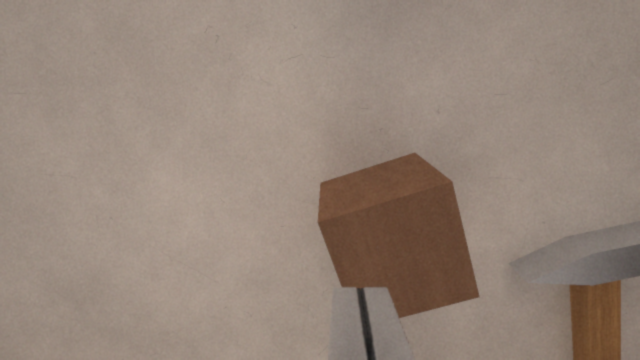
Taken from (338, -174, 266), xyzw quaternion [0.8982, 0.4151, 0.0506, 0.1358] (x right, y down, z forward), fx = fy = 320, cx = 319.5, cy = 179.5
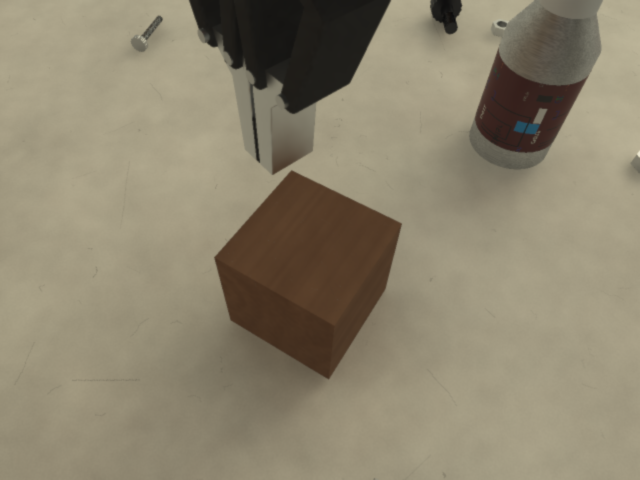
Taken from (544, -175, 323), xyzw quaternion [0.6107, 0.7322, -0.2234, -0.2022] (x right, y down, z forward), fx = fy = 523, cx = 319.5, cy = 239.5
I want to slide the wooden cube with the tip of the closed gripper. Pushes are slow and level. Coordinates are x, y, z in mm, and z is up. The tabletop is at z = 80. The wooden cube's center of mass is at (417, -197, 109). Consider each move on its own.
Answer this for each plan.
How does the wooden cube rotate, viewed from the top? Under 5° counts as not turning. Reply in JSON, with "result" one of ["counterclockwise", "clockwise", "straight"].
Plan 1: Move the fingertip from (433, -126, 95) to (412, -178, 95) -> {"result": "counterclockwise"}
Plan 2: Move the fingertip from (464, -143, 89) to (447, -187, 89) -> {"result": "clockwise"}
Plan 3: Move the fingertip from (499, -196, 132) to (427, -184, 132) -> {"result": "counterclockwise"}
